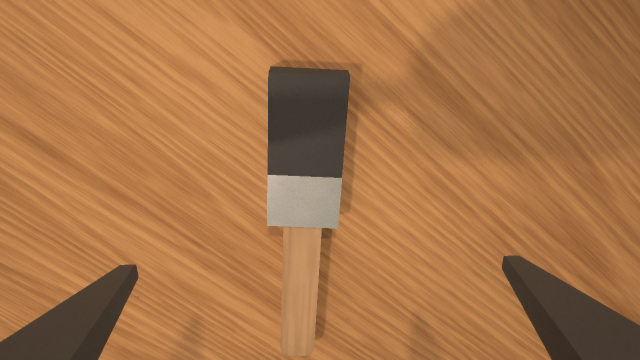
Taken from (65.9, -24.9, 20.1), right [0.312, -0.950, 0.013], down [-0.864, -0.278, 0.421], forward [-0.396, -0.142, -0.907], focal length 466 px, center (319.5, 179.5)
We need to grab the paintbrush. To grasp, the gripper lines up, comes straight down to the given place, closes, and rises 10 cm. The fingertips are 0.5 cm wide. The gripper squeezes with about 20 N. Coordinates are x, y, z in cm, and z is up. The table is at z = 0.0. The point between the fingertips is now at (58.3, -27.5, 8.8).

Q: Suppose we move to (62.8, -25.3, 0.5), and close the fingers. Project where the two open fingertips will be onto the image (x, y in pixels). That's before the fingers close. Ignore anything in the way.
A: (167, 49) and (430, 43)

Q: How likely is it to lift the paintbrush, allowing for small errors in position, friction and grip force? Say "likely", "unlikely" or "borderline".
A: unlikely

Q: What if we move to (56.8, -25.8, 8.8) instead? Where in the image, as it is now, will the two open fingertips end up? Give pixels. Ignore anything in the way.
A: (69, 295) and (425, 287)

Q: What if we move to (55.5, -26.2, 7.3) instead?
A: (100, 300) and (413, 293)
